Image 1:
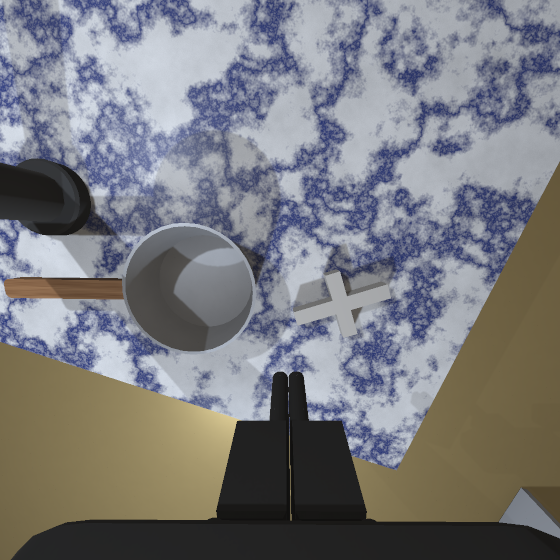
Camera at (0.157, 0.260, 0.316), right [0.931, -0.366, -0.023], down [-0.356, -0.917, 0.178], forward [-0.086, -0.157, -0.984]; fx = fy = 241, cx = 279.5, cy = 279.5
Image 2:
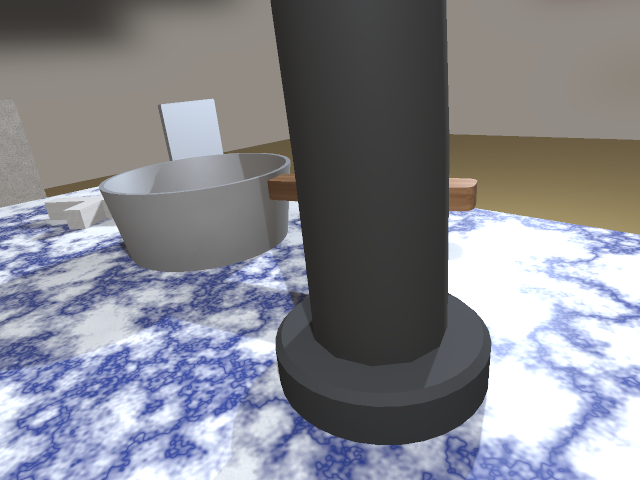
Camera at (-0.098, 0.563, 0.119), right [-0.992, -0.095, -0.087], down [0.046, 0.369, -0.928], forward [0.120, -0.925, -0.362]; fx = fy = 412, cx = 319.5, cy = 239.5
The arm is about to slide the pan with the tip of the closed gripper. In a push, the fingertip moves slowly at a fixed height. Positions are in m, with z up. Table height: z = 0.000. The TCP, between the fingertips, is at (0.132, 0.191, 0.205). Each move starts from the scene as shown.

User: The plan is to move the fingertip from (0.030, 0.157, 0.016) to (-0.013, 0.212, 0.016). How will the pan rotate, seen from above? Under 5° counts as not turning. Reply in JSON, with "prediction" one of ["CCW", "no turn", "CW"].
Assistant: {"prediction": "CW"}

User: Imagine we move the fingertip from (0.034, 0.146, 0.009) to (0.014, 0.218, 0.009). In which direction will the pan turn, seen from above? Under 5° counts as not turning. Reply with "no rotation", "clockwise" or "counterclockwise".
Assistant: clockwise

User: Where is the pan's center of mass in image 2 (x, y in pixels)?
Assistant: (216, 214)
